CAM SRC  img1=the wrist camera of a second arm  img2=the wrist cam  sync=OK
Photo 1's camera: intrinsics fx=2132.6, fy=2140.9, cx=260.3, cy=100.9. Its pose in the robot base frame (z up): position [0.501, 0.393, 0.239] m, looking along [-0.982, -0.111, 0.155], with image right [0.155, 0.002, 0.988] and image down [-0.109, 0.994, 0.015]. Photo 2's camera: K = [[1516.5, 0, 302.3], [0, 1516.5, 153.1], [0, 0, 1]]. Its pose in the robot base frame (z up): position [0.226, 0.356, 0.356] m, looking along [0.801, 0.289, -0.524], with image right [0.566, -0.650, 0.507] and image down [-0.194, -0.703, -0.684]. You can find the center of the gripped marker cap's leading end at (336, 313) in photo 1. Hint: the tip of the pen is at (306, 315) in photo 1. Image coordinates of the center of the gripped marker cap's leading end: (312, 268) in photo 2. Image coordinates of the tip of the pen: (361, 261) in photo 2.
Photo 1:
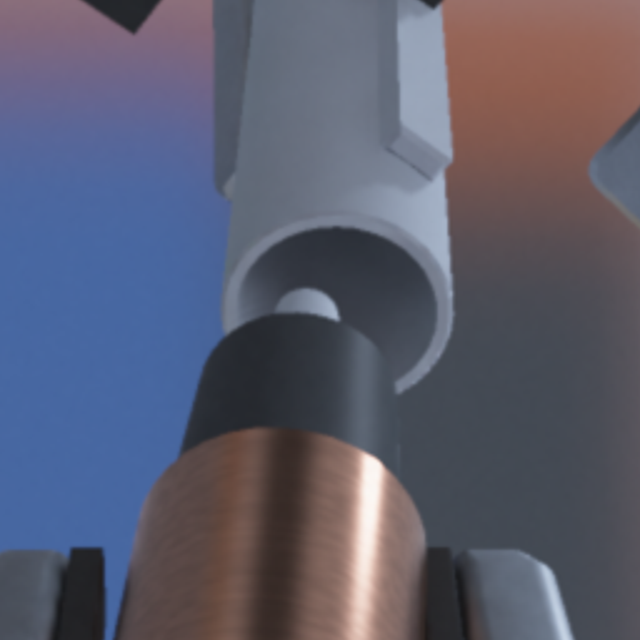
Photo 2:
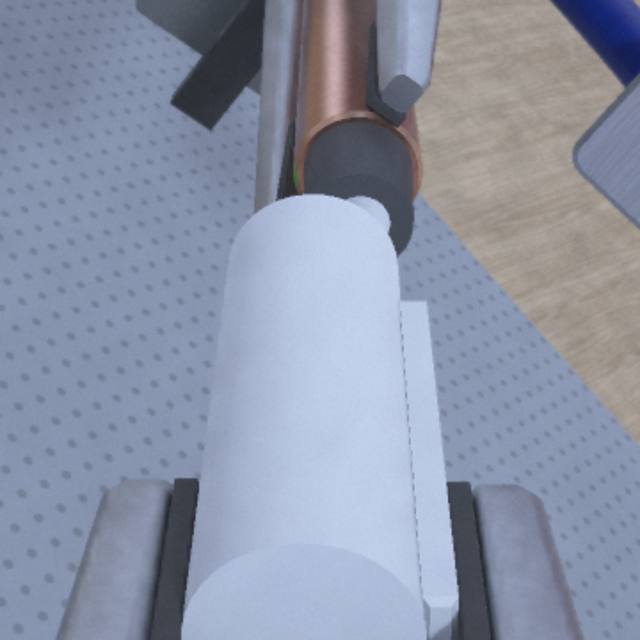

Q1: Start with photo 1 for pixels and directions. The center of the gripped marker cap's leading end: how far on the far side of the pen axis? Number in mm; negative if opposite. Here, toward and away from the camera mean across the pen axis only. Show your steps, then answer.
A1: Photo 1: leading end at (336, 313), pen at (306, 315)
Photo 2: leading end at (312, 268), pen at (361, 261)
Let g be the gap along the axis, d the offset away from photo 1's camera, and s the offset to the right in photo 1
s ≈ 2.1 mm
In photo 1 it looks 0.4 mm out along the axis: 0.52 g - 0.85 d + 0.01 s = 0.4
In photo 2 it looks -4.9 mm across the axis (right is positive): -0.82 d + 0.57 s = -4.9
Solving: g = 12.9 mm, d = 7.4 mm
=> 7.4
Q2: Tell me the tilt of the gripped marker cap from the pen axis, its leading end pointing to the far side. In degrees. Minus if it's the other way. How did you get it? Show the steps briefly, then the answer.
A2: Leading end at (336, 313)
50 mm back along its center line: (343, 24)
If it were straight, that would be at (360, 37)
The difference has a component of 10.9 px to the near side
At about 9.76 px/mm, that's 10.9 / 9.76 = 1.1 mm
Its rear end leans asin(1.1 / 50) = 1° that way, so its leading end points to the far side
=> 1
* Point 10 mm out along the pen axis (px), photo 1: (314, 241)
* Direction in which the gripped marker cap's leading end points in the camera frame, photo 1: [-0.04, 0.45, -0.89]
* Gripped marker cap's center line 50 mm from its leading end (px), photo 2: (304, 618)
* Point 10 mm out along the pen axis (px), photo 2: (363, 305)
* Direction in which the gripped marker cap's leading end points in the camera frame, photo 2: [0.02, -0.43, 0.90]
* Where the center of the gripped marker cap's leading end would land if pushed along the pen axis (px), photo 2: (314, 214)
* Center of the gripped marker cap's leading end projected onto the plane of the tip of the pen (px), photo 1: (327, 413)
